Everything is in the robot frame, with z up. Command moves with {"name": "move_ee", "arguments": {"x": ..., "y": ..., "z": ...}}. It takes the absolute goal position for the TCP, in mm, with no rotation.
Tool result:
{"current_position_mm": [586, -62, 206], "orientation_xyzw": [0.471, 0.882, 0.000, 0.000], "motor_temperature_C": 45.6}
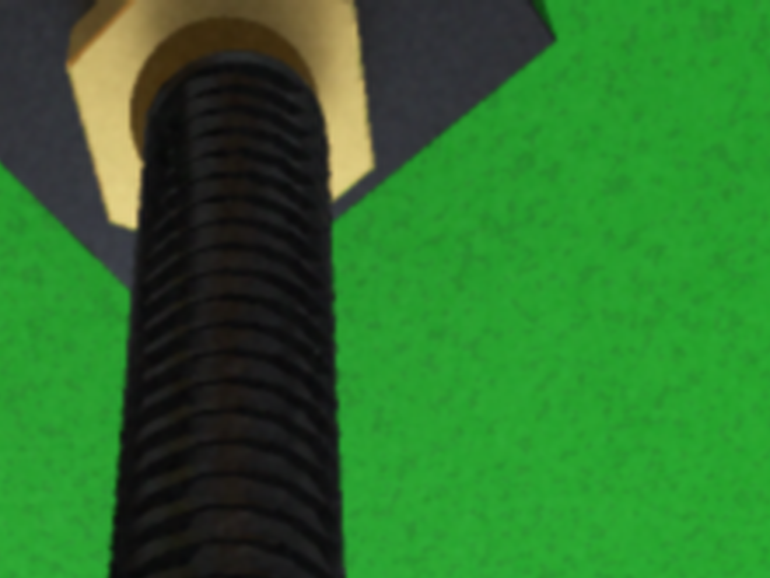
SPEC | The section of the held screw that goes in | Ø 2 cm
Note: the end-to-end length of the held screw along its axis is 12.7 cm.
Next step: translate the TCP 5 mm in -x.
{"name": "move_ee", "arguments": {"x": 581, "y": -62, "z": 206}}
